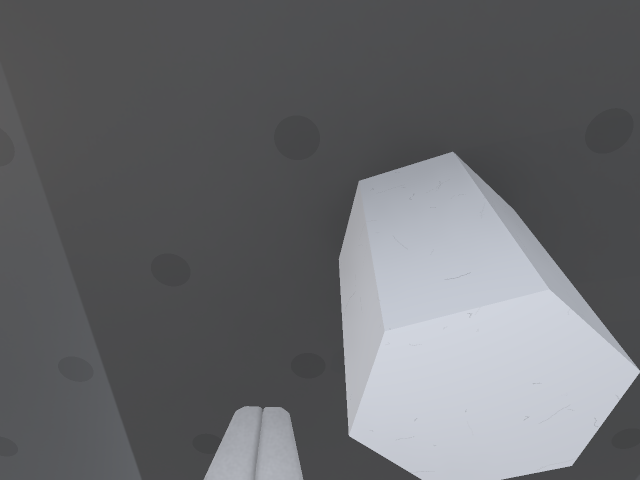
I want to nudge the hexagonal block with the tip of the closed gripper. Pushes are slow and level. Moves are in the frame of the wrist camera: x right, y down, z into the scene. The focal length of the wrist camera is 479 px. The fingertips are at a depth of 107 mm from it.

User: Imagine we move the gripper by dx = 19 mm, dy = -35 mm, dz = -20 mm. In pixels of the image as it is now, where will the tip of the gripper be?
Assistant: (353, 263)

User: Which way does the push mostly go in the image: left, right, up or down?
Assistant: up

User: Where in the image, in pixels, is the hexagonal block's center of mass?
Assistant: (447, 300)

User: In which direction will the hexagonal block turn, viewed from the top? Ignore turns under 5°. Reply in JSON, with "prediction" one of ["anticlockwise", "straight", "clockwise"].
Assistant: {"prediction": "clockwise"}

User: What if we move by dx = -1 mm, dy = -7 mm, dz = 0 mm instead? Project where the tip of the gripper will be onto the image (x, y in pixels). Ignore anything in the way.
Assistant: (259, 385)

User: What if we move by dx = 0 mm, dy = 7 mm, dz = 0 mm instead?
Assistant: (263, 446)

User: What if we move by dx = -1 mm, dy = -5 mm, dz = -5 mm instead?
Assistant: (253, 402)

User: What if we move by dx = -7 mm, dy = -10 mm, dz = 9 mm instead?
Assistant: (237, 358)
